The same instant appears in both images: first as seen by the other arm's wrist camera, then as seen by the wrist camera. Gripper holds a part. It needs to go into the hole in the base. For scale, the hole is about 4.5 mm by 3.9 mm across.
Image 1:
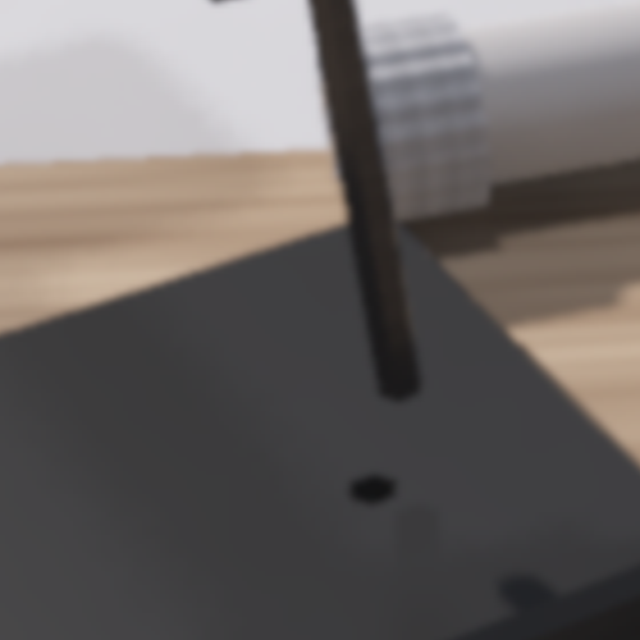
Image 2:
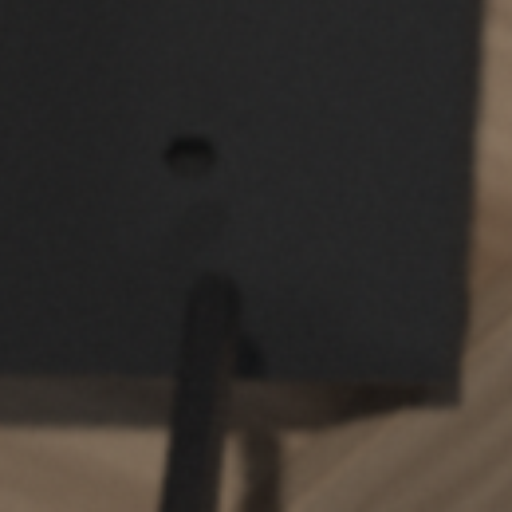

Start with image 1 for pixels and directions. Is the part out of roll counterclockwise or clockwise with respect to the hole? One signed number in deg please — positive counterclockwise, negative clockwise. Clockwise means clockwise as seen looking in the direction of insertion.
+1

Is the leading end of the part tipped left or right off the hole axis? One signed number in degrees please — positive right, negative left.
+4

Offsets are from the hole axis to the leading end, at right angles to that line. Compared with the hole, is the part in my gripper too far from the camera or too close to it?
It's too close to the camera.

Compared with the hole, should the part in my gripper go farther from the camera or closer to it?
It should go farther from the camera.

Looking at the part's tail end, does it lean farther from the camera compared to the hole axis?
No

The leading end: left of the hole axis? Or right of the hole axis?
Right

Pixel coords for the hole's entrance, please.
(372, 489)

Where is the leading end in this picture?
(400, 388)

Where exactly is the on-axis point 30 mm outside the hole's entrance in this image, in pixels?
(342, 189)

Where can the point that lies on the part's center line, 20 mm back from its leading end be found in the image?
(367, 199)

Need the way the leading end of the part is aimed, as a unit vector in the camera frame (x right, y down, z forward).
[-0.01, 0.68, 0.73]

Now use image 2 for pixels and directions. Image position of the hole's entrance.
(190, 157)

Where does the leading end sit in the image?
(216, 290)

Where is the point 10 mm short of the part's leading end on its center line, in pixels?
(203, 388)

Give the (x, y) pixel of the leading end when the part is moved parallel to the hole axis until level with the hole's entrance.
(213, 195)

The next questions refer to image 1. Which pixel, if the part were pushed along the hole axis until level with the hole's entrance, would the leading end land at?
(411, 503)

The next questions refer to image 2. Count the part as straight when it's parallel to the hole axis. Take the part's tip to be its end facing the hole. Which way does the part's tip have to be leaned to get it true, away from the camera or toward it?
Away

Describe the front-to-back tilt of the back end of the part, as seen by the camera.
Leaning away from the camera
